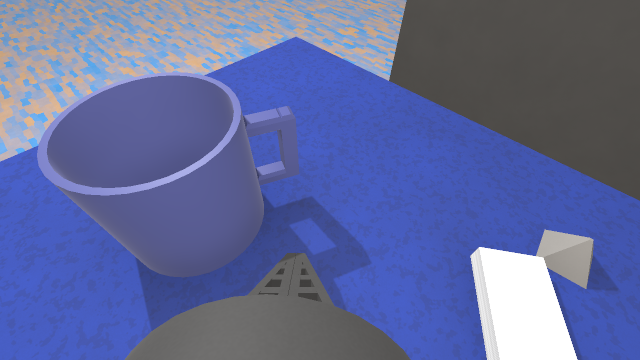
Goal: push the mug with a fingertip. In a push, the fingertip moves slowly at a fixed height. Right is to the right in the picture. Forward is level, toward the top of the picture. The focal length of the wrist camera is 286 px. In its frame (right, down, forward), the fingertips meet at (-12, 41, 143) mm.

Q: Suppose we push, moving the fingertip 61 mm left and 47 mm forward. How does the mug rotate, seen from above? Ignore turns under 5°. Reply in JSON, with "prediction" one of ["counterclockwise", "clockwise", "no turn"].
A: {"prediction": "no turn"}
